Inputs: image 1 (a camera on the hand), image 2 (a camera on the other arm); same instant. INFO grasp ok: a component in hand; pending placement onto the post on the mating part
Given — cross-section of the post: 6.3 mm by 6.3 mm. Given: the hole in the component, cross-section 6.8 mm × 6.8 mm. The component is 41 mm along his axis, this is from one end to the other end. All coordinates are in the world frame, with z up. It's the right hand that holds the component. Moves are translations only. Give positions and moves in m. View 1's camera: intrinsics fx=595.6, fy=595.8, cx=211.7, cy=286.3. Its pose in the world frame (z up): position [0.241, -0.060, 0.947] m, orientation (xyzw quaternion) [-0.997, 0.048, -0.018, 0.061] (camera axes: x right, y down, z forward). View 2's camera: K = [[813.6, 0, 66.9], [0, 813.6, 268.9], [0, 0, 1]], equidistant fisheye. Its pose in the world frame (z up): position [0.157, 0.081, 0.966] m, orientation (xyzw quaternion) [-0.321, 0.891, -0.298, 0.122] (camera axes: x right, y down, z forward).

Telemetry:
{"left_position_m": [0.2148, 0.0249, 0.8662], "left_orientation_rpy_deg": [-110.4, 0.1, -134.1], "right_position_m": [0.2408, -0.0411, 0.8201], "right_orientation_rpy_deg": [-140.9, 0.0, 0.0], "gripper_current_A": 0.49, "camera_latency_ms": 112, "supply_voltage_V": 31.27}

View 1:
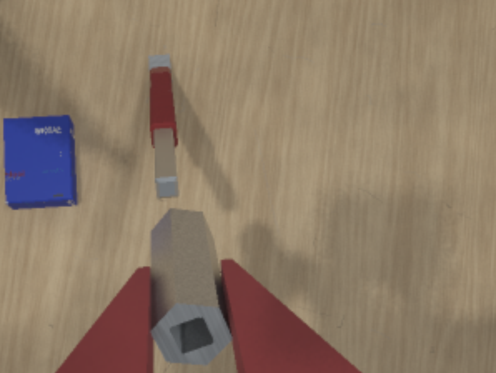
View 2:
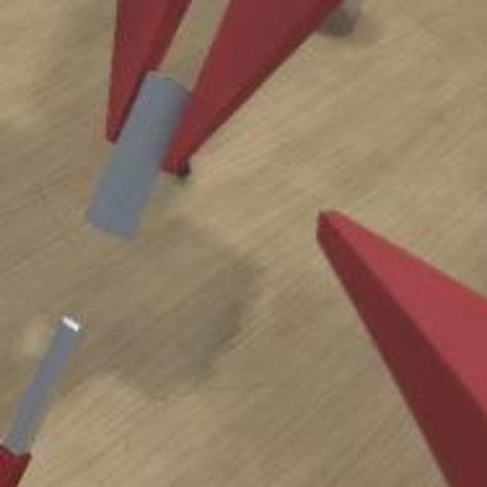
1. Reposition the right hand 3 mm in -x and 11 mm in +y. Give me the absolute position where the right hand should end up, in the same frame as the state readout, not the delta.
[0.2378, -0.0301, 0.8201]

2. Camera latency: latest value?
112 ms
